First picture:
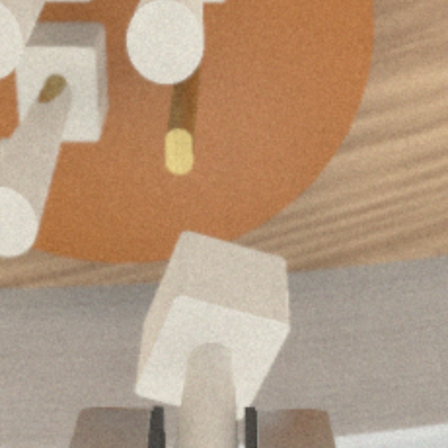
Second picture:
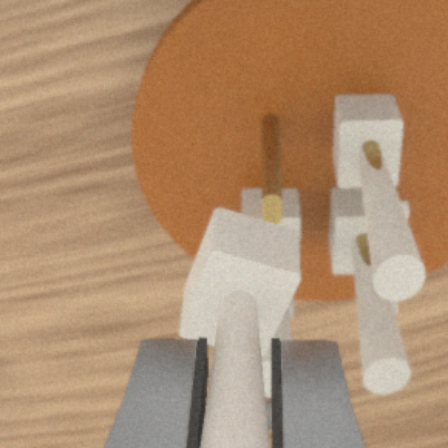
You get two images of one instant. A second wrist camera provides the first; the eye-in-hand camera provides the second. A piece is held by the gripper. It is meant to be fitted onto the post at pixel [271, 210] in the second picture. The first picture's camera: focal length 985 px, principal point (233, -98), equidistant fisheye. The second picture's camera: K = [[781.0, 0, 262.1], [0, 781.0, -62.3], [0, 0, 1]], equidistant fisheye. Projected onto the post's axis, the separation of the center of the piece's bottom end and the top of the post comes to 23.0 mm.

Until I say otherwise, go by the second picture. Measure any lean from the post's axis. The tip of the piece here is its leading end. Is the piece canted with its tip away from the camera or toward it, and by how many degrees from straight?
Tip away from the camera, 5°
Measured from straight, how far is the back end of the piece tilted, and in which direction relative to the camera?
5°, toward the camera
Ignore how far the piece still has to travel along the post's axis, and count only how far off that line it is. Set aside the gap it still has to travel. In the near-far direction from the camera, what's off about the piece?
It's too near the camera.
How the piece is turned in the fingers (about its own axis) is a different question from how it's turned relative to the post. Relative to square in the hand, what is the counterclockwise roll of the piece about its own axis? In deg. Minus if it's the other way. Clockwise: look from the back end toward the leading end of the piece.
-19
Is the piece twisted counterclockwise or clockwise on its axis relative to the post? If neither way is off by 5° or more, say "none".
Clockwise
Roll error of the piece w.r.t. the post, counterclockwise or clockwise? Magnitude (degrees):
19° clockwise
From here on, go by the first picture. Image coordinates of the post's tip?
(178, 151)
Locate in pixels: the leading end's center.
(213, 293)
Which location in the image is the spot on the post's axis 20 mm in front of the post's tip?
(169, 228)
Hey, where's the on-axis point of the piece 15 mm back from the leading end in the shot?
(209, 383)
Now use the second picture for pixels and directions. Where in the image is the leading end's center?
(239, 259)
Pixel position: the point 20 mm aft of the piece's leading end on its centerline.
(237, 346)
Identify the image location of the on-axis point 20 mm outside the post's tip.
(273, 282)
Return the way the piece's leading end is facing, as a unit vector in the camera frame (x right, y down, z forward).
[-0.01, -0.18, 0.98]
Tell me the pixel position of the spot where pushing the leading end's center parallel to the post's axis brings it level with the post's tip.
(243, 177)
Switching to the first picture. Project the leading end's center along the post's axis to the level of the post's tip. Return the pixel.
(216, 197)
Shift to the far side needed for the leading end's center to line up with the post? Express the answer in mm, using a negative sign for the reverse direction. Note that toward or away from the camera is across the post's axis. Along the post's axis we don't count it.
-7
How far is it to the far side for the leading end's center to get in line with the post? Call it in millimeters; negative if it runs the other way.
-7
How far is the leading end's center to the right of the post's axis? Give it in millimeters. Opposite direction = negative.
5
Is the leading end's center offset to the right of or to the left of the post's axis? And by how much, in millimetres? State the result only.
5 mm right
